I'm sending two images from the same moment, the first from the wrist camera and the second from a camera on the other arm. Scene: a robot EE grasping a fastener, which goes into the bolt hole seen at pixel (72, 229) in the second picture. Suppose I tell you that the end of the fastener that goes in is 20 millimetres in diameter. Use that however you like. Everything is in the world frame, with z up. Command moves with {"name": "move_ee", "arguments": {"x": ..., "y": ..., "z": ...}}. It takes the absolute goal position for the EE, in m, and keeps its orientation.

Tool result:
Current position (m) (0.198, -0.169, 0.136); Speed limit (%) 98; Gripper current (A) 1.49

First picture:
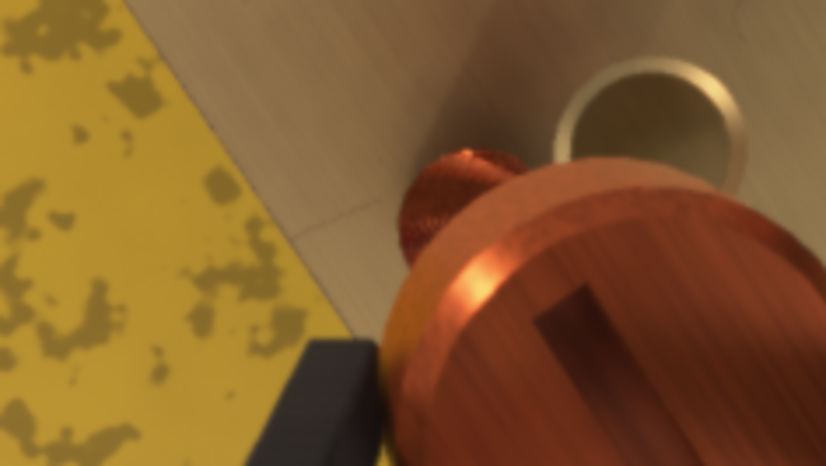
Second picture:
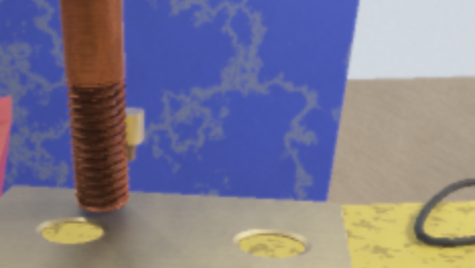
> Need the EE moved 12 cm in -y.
{"name": "move_ee", "arguments": {"x": 0.198, "y": -0.289, "z": 0.136}}
